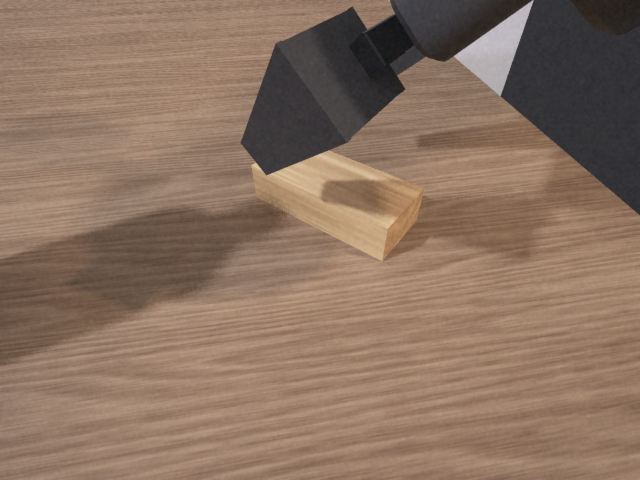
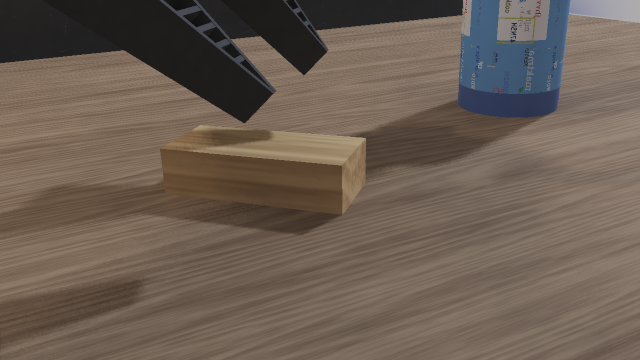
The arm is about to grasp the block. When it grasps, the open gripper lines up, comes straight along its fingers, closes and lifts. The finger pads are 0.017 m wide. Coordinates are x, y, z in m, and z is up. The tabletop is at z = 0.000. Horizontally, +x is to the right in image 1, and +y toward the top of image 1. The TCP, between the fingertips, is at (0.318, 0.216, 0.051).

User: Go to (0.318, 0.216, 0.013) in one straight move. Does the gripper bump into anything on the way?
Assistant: No.
